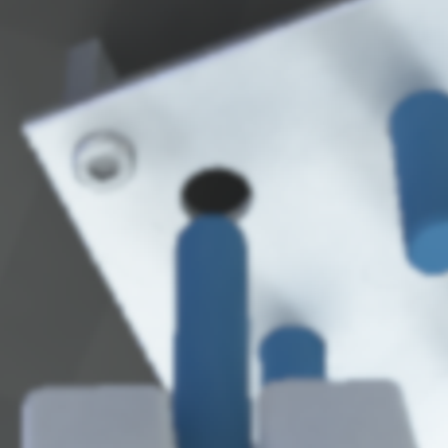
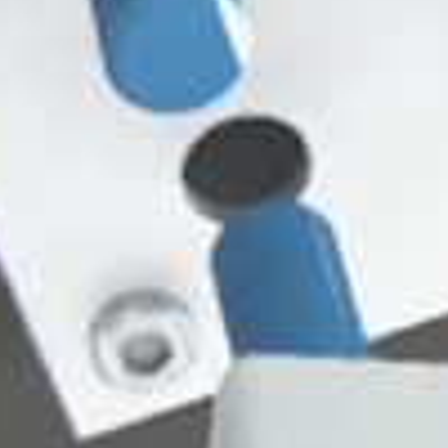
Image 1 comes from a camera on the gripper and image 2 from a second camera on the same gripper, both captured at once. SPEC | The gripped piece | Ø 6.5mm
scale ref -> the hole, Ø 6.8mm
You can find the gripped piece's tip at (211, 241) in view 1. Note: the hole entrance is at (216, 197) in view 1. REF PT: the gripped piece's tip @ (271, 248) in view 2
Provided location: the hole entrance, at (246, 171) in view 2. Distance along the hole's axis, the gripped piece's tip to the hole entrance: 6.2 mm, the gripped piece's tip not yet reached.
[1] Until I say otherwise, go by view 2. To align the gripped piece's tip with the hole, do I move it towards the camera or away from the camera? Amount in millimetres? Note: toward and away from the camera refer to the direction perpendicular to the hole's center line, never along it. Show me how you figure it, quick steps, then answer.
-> View 2: tip at (271, 248), hole at (246, 171)
View 1: tip at (211, 241), hole at (216, 197)
Let g be the gap along the axis, d the offset away from view 2's camera, and s the offset to the right in view 2
s ≈ 0.2 mm
In view 2 it looks 4.0 mm out along the axis: 0.57 g + 0.82 d = 4.0
In view 1 it looks -0.5 mm across the axis (right is positive): -0.96 d + 0.29 s = -0.5
Solving: g = 6.2 mm, d = 0.6 mm
So: towards, 0.6 mm

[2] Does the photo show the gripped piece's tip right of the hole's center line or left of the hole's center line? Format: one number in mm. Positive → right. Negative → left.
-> 0.2

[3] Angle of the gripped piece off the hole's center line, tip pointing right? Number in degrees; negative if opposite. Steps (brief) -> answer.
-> Tip at (271, 248)
10 mm back along its center line: (303, 368)
If it were straight, that would be at (303, 368)
The difference has a component of 0.0 px right
At about 21.42 px/mm, that's 0.0 / 21.42 = 0.0 mm
Its tail end leans asin(0.0 / 10) = 0° that way
So: 0
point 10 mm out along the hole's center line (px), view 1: (216, 264)
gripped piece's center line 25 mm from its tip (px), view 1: (211, 429)
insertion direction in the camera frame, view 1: [0.10, -0.69, 0.72]
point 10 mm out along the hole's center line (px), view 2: (276, 285)
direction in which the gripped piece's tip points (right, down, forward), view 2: [-0.07, -0.67, 0.74]
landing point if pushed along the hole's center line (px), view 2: (253, 178)
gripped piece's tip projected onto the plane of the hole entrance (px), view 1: (211, 201)
